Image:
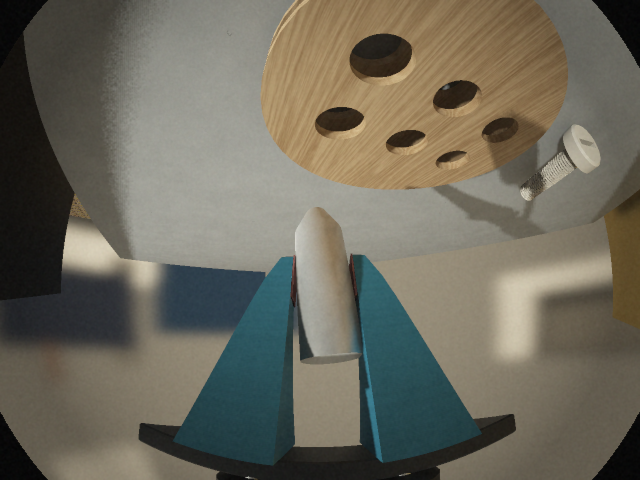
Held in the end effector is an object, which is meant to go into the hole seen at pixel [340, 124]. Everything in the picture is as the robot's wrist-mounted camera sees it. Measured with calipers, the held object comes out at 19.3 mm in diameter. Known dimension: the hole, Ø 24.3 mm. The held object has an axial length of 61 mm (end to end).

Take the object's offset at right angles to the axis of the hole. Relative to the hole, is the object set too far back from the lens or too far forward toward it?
Too far back from the lens, 11.0 mm.
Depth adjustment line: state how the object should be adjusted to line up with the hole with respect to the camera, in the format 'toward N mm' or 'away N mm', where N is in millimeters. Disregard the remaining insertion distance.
toward 11.0 mm
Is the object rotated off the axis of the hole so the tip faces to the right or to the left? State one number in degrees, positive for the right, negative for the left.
-5
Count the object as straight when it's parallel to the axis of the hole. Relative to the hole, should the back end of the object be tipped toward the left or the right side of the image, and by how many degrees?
Toward the left side, 5 degrees
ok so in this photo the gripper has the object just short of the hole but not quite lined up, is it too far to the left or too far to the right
too far to the left
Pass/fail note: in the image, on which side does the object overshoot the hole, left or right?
Left
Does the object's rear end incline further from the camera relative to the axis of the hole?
No
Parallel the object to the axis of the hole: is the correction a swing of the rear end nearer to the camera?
No
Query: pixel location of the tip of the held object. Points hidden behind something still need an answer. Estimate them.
(316, 214)
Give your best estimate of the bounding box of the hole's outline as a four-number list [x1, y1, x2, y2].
[314, 106, 365, 139]
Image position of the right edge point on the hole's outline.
(365, 124)
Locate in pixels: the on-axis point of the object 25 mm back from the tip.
(321, 261)
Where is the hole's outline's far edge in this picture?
(340, 139)
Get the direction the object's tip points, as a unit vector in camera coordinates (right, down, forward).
[-0.09, -0.77, 0.63]
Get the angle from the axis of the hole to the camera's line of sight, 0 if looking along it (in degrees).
49
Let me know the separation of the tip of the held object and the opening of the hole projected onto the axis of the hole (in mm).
41.4
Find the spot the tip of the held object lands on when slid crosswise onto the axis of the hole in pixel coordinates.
(347, 204)
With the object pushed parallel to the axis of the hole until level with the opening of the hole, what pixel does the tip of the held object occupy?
(314, 139)
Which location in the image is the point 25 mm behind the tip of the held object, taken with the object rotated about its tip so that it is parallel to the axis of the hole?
(317, 271)
